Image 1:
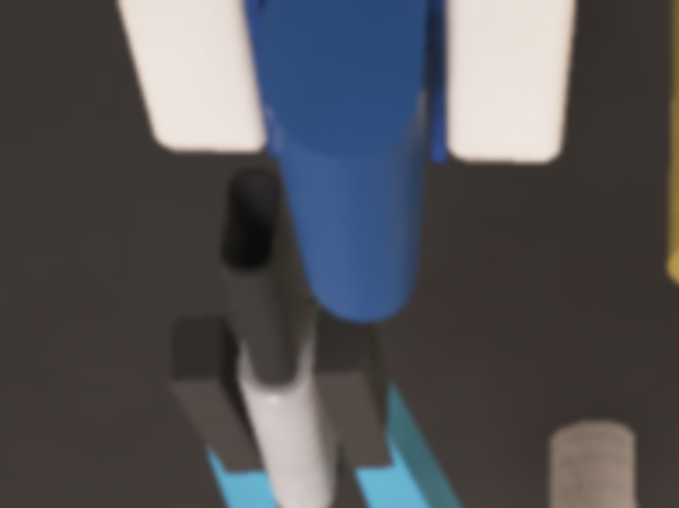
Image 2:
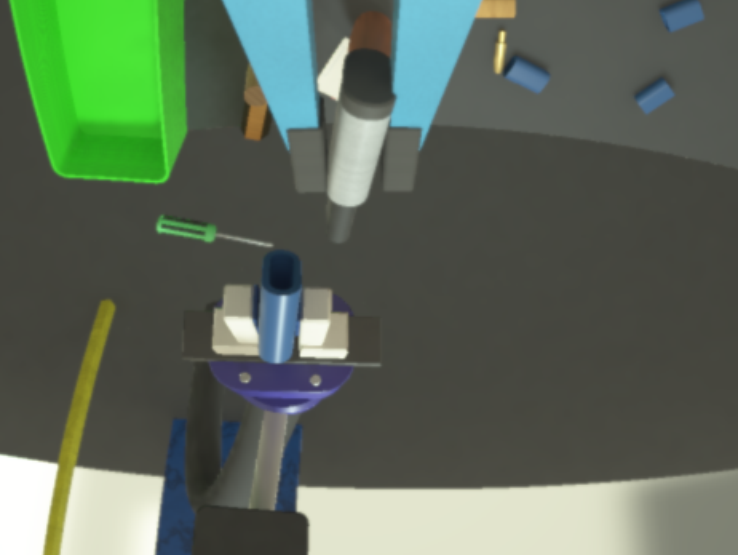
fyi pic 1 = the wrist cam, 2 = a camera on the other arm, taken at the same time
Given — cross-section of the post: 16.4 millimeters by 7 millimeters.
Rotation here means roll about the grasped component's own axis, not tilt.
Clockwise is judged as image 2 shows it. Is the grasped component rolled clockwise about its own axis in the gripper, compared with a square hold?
No
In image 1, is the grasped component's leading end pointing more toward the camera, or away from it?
Away
